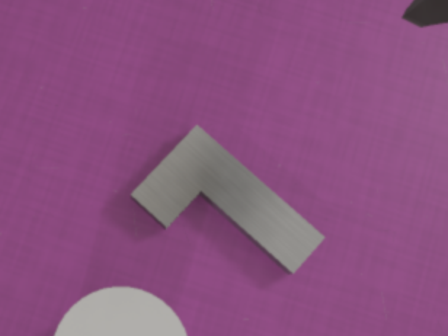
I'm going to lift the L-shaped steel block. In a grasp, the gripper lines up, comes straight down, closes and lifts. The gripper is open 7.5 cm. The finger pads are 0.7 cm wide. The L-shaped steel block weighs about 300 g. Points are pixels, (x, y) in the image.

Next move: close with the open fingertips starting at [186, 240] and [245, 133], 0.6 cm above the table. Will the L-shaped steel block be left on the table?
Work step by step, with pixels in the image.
Way in: clear.
The fingers overlap it by 0.5 cm from their tips.
Width at the pads: 2.9 cm
Once gripped, the pads press on it about 10° from head-on.
Weight: about 300 g
Center of mass: [224, 198], 1.1 cm horizontally from the middle of where it's gripped
The pads can hold that.
Answer: No
